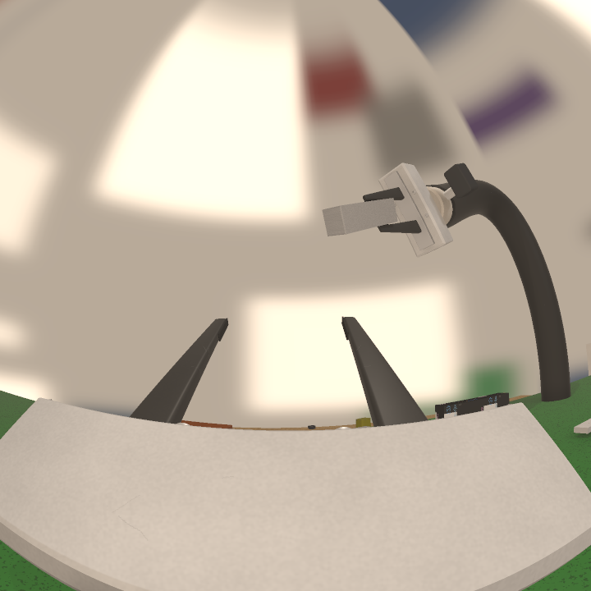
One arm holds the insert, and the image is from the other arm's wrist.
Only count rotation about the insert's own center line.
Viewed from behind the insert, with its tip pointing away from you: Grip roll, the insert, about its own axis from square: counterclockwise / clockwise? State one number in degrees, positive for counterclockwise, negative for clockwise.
21
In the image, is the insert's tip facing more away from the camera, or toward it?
Toward
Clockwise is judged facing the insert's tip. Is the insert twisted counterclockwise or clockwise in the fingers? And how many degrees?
Clockwise, 21°
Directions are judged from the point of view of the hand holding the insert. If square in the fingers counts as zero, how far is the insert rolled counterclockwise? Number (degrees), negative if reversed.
21
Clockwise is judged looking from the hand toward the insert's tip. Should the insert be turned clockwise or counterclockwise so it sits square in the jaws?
Clockwise
